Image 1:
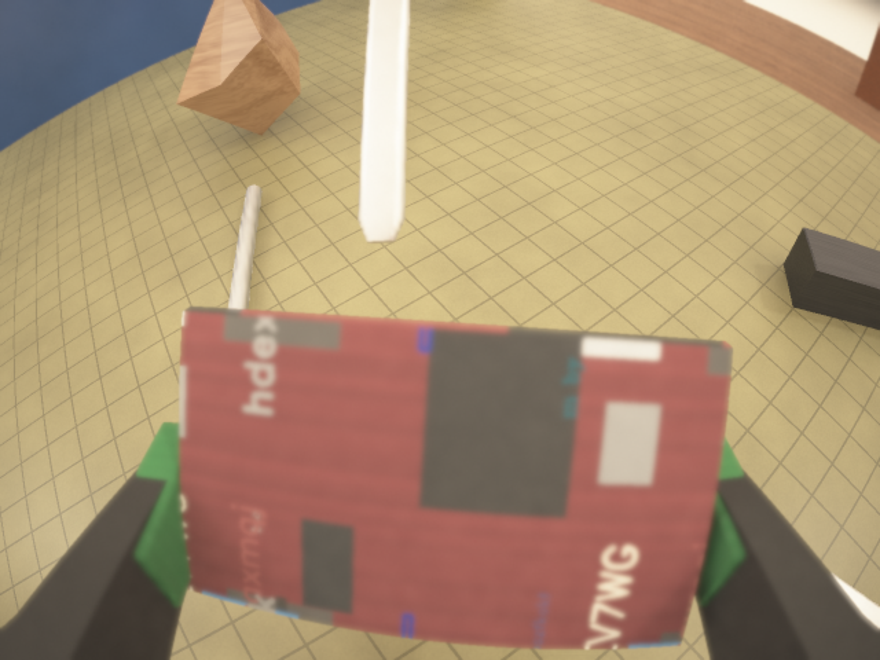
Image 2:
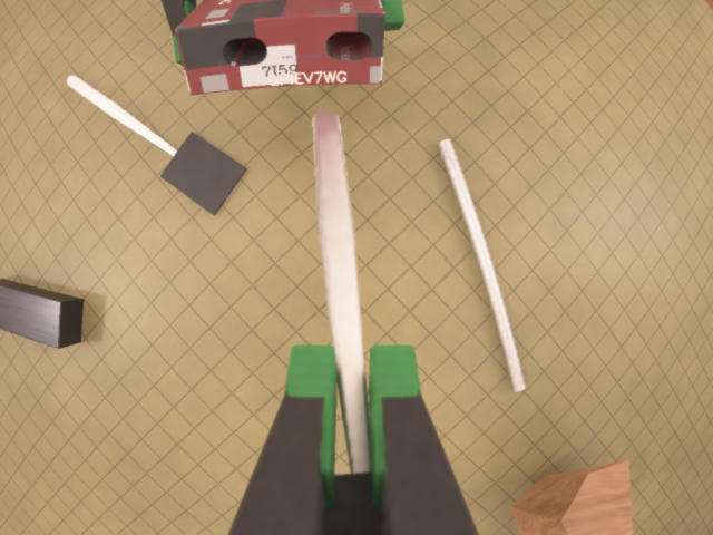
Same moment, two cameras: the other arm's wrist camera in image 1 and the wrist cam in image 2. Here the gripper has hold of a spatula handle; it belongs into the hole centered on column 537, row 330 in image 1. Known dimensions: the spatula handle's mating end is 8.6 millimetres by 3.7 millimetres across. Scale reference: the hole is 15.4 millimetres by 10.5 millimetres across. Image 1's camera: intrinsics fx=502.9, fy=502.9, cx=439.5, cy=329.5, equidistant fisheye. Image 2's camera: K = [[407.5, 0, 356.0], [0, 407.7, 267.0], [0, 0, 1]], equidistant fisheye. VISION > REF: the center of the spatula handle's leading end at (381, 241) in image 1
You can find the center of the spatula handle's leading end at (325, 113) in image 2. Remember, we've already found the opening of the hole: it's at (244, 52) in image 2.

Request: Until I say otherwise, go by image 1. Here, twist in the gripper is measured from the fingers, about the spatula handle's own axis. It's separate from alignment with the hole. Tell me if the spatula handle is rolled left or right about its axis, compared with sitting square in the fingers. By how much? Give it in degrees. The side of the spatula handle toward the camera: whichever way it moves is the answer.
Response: 6° left
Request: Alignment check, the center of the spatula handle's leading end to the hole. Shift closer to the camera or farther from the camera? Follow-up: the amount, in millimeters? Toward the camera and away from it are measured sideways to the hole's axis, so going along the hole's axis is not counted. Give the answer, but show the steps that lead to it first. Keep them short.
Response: Image 1: leading end at (381, 241), hole at (537, 330)
Image 2: leading end at (325, 113), hole at (244, 52)
Let g be the gap along the axis, d the offset away from image 1's camera, and s the offset to the right in image 1
s ≈ -24.8 mm
In image 1 it looks 13.8 mm out along the axis: 1.0 g - 0.02 d = 13.8
In image 2 it looks 7.4 mm out along the axis: 0.43 g + 0.73 d + 0.54 s = 7.4
Solving: g = 14.2 mm, d = 20.1 mm
So: 20.1 mm closer
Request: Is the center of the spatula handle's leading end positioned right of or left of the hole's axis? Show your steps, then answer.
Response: Leading end at (381, 241), hole at (537, 330)
Gap along the axis ≈ 14.1 mm
Pushed straight in, it lands at (375, 321)
Its miss has a component of 161.8 px left
Scale that way ≈ 6.53 px/mm
Offset = 161.8 / 6.53 = 24.8 mm
So: left
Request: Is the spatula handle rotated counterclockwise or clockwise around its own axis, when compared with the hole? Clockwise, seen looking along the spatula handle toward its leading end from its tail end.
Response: clockwise
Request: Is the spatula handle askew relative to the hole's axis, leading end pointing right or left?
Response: right
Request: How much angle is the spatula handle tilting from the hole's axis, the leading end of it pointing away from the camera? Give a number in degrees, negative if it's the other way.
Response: 0
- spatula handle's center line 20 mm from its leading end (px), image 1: (383, 136)
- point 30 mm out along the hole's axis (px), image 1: (545, 121)
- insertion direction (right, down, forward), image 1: [-0.07, 1.00, -0.01]
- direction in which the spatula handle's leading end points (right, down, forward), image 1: [0.00, 1.00, -0.01]
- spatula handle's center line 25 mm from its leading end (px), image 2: (329, 159)
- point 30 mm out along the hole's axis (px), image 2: (225, 94)
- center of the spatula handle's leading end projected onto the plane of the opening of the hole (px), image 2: (326, 92)
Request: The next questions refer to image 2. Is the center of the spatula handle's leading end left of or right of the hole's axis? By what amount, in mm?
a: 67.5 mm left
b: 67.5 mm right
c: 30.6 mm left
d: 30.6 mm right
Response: d
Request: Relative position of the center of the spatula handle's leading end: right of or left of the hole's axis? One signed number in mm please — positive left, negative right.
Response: -30.6
